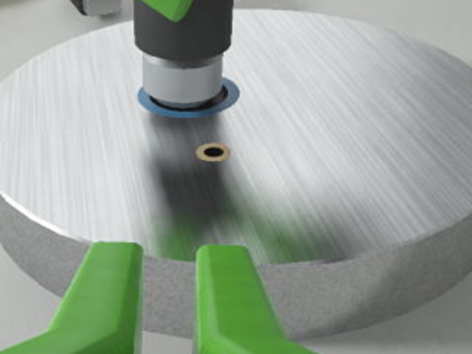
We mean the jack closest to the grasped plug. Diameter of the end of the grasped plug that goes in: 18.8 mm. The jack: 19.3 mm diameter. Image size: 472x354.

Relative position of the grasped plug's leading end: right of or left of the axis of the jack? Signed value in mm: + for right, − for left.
-1.5

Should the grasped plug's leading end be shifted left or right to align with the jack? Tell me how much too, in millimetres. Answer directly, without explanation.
right, 1.5 mm

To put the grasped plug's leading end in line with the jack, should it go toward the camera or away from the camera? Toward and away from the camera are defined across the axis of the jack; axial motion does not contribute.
away

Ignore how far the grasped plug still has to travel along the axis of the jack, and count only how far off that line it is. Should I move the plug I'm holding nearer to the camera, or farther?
I should move it farther.
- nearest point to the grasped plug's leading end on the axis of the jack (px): [188, 89]
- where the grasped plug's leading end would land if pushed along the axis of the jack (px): [182, 98]
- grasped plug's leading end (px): [182, 94]

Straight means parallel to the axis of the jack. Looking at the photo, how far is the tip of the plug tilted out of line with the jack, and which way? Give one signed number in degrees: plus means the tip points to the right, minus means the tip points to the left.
-3°

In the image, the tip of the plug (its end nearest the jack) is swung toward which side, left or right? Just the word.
left
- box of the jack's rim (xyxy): [148, 76, 227, 111]
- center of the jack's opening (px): [188, 93]
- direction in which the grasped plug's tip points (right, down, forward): [-0.02, 0.87, 0.50]
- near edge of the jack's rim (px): [189, 111]
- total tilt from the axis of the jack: 3°
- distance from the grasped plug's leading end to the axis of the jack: 3.1 mm
